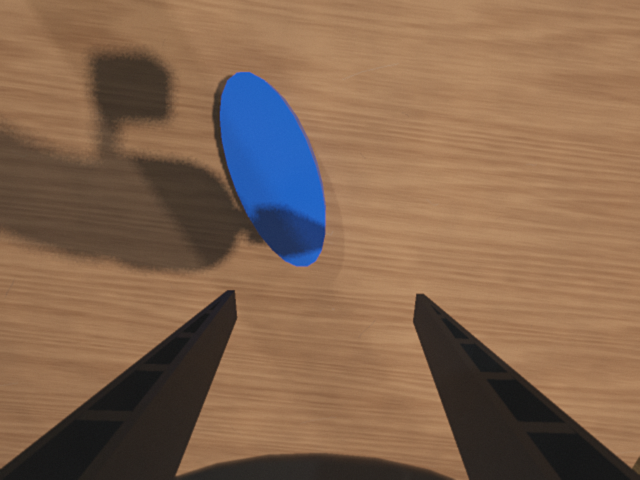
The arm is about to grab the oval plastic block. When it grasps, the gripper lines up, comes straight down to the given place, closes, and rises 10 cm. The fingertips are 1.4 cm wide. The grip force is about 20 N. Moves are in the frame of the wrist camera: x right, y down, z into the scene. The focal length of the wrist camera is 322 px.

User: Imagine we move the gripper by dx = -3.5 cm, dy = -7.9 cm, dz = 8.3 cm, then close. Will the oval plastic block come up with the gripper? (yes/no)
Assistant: yes

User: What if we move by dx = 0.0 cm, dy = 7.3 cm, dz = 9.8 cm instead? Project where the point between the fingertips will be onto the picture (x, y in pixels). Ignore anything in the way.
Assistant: (322, 377)

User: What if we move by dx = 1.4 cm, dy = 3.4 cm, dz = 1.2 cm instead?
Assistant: (353, 372)

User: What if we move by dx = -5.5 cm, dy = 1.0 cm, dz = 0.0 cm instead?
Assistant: (200, 328)

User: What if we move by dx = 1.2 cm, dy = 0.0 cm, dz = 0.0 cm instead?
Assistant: (353, 306)

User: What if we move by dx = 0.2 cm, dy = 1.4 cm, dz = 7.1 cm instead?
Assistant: (326, 304)

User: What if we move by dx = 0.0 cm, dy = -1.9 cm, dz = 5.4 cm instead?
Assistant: (323, 257)

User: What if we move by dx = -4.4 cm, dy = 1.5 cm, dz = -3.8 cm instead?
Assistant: (190, 377)

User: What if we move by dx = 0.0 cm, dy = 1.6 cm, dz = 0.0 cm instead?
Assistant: (324, 343)
